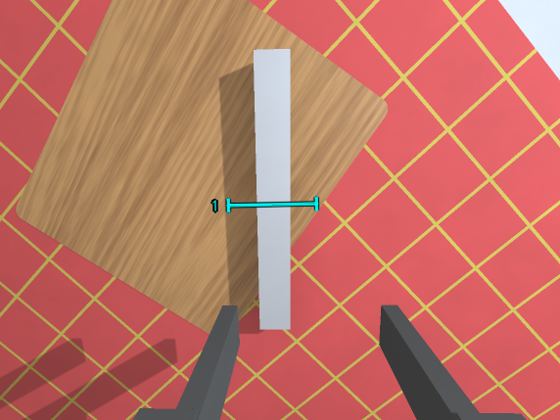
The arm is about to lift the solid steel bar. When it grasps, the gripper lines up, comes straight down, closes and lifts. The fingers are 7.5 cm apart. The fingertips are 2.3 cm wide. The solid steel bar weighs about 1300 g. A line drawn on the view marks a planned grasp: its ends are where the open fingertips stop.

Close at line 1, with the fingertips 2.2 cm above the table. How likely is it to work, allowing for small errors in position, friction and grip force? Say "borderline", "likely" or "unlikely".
likely
